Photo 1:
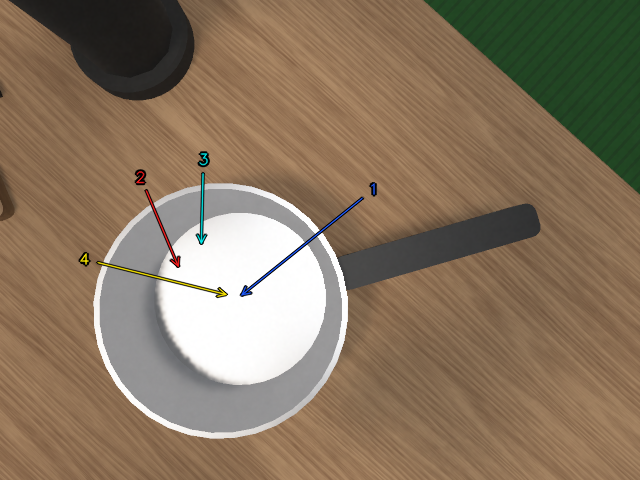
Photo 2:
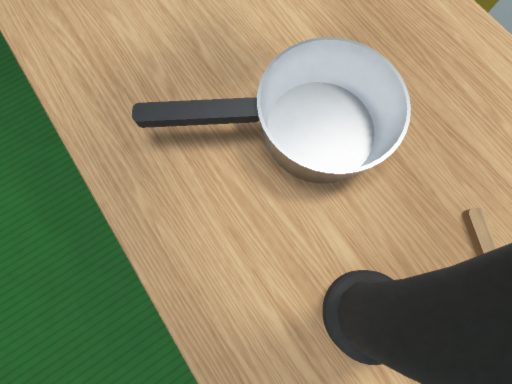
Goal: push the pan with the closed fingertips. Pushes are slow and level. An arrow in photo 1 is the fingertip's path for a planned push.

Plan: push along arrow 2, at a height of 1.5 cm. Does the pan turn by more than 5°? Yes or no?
Yes
